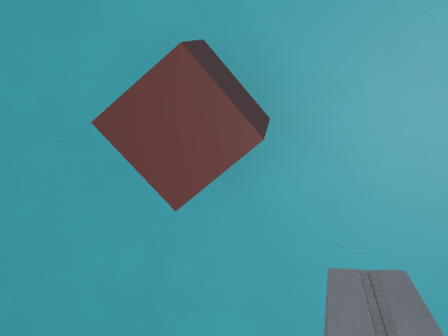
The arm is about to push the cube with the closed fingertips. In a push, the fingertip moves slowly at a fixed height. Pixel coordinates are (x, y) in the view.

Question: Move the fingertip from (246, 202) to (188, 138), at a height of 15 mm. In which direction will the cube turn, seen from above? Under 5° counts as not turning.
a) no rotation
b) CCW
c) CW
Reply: c
